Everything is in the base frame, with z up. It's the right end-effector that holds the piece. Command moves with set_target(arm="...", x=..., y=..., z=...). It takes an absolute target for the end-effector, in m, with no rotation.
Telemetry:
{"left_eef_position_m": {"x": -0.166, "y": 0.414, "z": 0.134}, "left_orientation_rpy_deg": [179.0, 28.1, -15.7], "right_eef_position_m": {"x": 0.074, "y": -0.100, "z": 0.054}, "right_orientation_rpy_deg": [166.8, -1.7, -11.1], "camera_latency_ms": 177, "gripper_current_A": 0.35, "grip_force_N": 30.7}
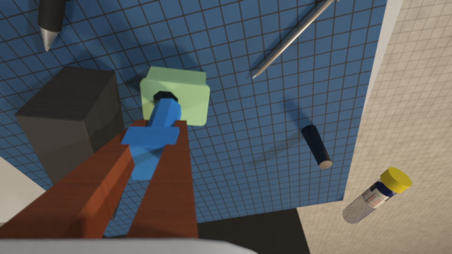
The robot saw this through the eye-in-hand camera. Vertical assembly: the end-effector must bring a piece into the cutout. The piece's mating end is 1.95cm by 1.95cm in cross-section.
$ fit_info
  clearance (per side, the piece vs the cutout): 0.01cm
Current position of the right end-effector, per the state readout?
{"x": 0.074, "y": -0.100, "z": 0.054}
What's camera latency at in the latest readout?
177 ms
